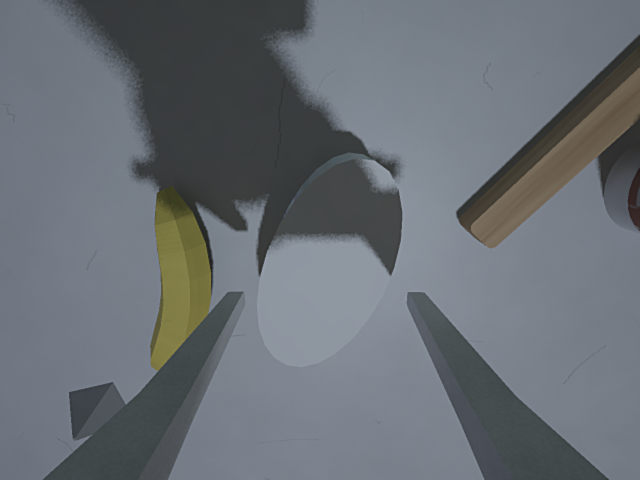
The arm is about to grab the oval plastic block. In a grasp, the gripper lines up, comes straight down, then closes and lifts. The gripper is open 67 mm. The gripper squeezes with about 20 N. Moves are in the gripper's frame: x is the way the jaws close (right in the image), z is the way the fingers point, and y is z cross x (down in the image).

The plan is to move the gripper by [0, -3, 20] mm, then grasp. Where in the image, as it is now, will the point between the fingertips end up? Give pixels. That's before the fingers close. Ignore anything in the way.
[326, 271]

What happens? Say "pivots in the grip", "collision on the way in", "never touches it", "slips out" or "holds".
holds

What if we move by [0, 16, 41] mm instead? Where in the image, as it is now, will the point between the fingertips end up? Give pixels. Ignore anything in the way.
[325, 288]

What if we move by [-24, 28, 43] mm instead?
[283, 305]

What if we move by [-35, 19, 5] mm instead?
[247, 329]

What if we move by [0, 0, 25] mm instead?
[325, 273]
